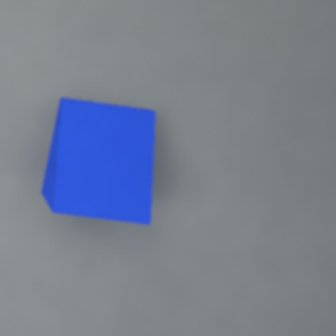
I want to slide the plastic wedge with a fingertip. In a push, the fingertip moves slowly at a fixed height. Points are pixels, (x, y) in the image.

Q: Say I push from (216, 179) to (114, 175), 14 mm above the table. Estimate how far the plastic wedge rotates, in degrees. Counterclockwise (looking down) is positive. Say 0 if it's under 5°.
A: 0
